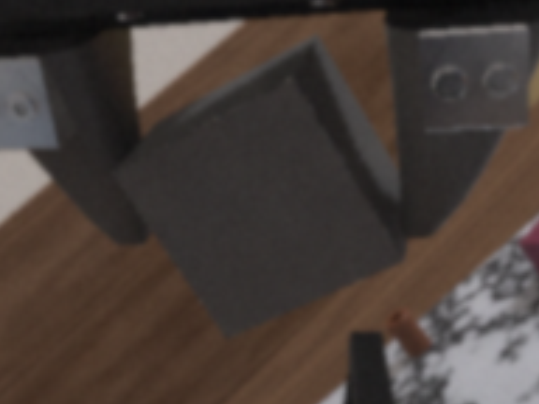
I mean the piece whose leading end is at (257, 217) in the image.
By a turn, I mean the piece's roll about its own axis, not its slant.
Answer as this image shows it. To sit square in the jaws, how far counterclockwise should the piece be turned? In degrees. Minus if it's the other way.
-25
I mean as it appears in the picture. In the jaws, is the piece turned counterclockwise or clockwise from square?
Counterclockwise
